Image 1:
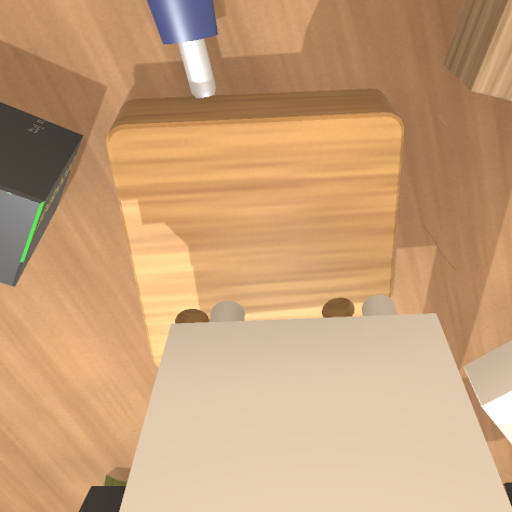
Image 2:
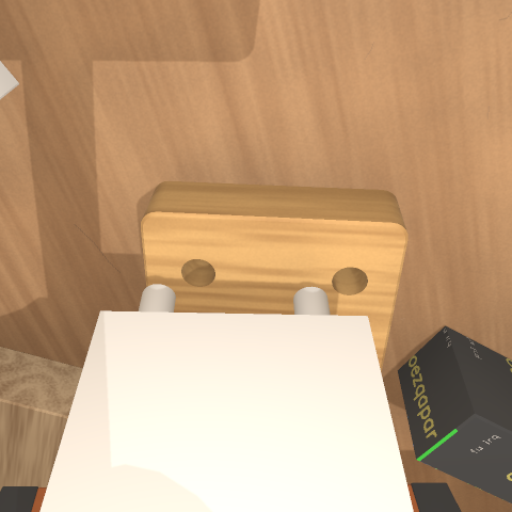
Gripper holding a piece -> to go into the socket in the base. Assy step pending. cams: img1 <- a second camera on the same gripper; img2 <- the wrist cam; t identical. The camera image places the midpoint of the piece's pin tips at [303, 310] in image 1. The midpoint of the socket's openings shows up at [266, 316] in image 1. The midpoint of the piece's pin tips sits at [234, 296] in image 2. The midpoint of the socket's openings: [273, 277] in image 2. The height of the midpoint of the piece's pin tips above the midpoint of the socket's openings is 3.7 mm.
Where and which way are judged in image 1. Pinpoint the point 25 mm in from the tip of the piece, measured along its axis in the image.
[306, 375]
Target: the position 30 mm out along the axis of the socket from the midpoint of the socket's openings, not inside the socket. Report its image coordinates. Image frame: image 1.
[271, 401]
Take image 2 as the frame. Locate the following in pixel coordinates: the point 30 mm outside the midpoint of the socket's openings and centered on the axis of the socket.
[269, 359]
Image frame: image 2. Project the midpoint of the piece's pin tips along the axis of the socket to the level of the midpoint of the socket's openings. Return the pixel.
[235, 287]
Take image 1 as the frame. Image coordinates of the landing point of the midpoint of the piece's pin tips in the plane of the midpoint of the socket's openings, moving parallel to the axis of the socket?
[302, 301]
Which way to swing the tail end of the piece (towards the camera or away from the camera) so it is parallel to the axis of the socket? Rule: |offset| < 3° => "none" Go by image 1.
Away
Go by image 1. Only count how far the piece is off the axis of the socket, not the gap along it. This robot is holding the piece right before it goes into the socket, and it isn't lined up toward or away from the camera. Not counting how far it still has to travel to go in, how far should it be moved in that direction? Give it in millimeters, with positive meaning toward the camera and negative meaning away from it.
-4 mm
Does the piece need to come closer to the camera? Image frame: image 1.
No.
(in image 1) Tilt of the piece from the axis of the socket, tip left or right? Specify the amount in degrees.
3.3° right
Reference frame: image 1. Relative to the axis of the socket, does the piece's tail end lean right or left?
Left
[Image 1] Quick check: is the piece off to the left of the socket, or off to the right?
It's off to the right.
